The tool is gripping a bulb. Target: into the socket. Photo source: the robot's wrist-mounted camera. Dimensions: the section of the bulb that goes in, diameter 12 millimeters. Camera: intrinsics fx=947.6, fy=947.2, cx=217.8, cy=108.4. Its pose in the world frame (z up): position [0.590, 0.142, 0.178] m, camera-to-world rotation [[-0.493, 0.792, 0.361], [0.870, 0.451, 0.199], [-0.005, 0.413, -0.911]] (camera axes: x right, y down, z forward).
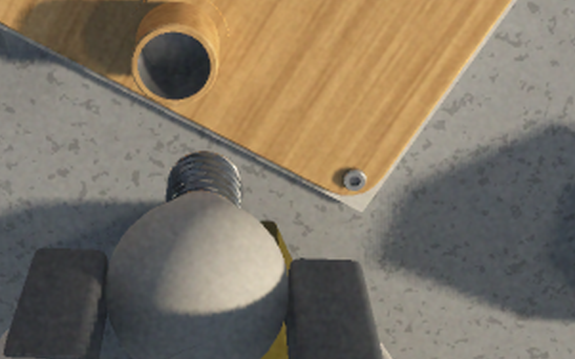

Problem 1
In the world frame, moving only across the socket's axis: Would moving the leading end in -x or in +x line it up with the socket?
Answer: -x
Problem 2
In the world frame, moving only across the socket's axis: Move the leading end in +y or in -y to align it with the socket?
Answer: -y
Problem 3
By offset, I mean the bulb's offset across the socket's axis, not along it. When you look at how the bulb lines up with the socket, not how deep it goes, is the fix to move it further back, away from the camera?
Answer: No
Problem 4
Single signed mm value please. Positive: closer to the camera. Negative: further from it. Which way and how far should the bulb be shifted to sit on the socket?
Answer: 9.6
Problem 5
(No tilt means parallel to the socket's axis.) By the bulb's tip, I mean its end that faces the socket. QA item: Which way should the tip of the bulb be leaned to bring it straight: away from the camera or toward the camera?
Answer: The tip should be leaned 5° away from the camera.
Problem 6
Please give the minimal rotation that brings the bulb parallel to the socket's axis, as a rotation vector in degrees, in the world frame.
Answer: [1, -5, 0]
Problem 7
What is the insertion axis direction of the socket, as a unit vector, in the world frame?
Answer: [0.00, 0.00, -1.00]
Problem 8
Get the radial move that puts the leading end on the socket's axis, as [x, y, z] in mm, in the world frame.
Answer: [-6.0, -10.1, 0.0]
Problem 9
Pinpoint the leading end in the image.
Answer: (204, 180)
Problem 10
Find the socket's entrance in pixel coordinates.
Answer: (174, 66)
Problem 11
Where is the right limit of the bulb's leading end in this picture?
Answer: (240, 183)
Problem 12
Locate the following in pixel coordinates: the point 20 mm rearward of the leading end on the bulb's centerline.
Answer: (199, 258)
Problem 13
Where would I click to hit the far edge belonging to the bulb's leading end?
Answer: (202, 209)
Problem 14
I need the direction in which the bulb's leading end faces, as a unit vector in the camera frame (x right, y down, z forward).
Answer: [0.03, -0.49, 0.87]
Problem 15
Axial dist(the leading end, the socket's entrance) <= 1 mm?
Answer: no
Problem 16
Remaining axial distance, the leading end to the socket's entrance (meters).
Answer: 0.0238 m
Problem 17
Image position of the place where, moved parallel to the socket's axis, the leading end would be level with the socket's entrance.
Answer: (207, 118)
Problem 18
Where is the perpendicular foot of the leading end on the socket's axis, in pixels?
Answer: (166, 123)
